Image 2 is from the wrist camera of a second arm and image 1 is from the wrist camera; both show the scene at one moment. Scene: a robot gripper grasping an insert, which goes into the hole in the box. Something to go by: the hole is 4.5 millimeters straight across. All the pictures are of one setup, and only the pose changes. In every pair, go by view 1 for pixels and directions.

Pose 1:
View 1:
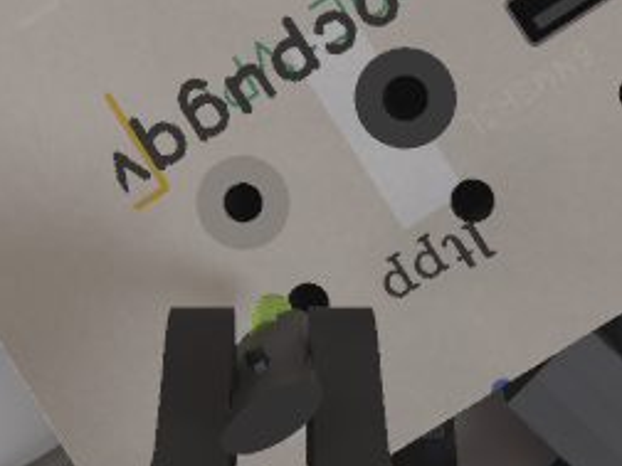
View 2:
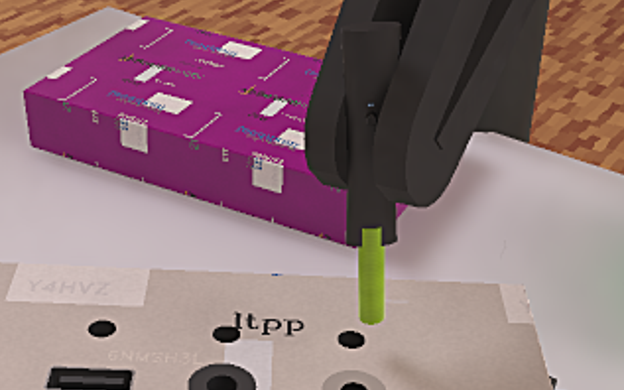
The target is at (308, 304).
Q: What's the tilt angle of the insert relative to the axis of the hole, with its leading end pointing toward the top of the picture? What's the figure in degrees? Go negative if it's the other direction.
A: -2
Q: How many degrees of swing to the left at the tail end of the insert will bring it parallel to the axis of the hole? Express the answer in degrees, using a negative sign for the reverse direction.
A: 7
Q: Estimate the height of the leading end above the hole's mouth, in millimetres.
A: 5.9 mm

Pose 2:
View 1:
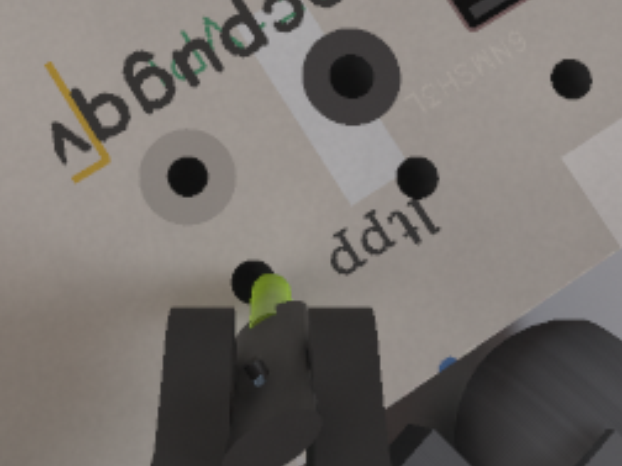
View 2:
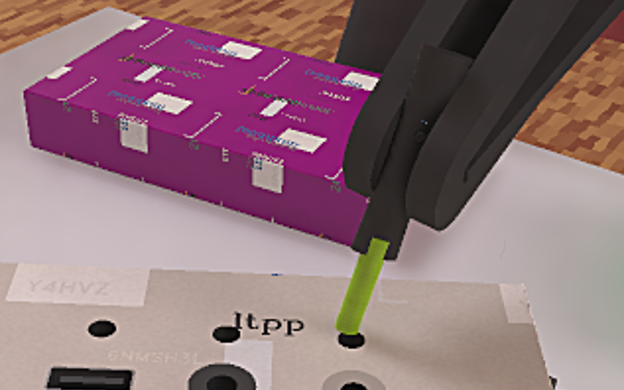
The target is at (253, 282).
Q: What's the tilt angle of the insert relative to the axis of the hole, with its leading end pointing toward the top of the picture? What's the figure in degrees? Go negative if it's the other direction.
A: 16
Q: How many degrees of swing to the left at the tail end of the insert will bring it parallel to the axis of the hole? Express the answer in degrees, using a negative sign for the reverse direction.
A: -6
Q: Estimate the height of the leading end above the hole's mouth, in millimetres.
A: 0.7 mm

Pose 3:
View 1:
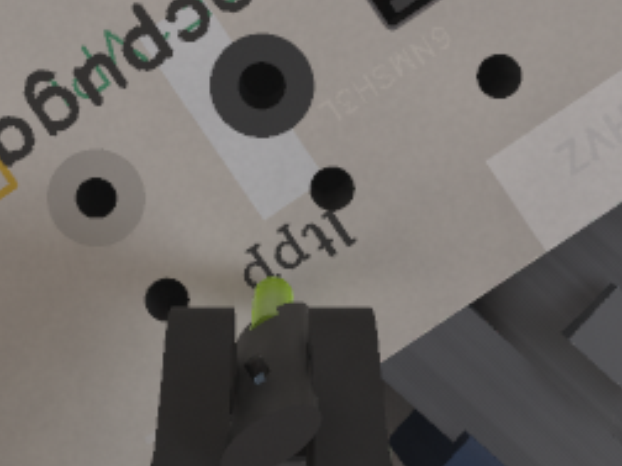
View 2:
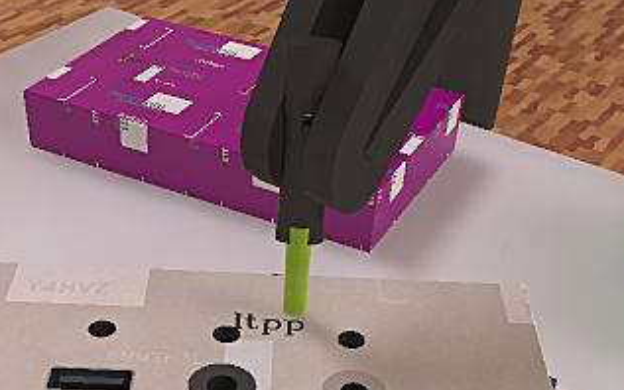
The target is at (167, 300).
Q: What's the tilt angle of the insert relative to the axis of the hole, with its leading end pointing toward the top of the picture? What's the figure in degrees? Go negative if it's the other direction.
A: -1
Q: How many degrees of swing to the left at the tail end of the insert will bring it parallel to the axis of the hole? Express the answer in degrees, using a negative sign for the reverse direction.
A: 0
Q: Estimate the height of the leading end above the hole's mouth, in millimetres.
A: 1.4 mm

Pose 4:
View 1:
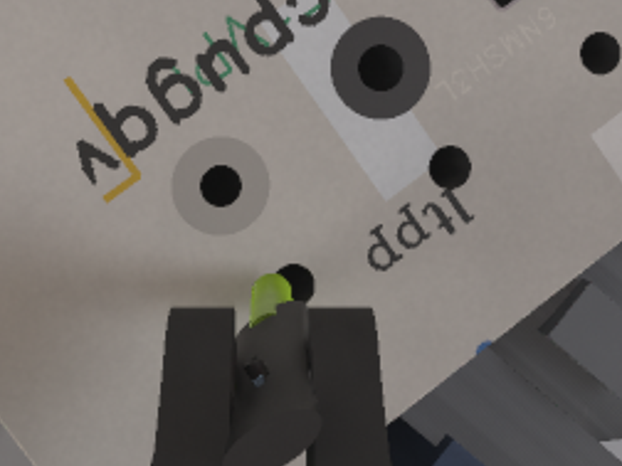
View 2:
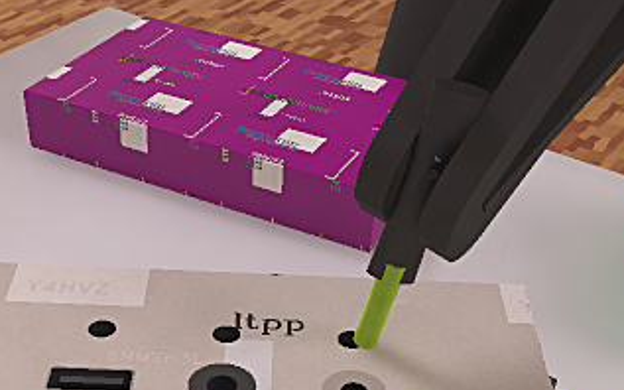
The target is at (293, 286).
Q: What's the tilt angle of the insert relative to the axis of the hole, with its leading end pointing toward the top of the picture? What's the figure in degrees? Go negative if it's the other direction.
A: 3
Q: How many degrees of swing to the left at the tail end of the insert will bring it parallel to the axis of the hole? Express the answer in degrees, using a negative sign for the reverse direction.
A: -10
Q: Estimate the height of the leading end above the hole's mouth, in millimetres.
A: 0.5 mm

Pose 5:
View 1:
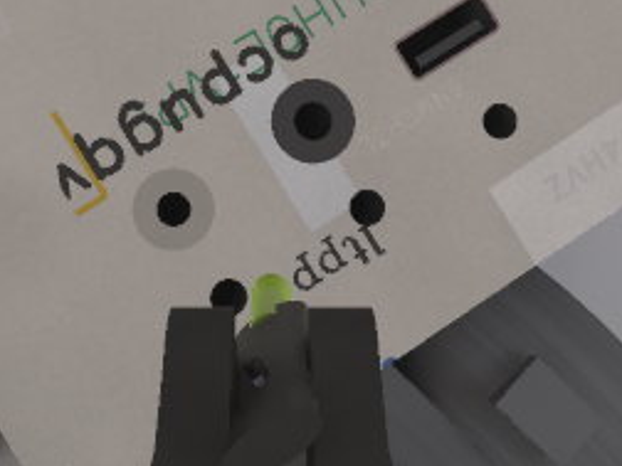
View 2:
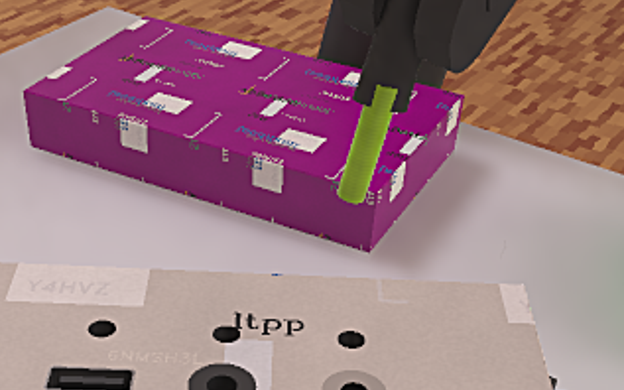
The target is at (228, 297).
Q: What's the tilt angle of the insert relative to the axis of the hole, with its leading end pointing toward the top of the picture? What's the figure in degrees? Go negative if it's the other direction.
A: 8
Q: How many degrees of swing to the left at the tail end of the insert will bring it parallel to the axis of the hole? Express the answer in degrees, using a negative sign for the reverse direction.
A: -8
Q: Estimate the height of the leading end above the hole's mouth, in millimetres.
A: 26.4 mm
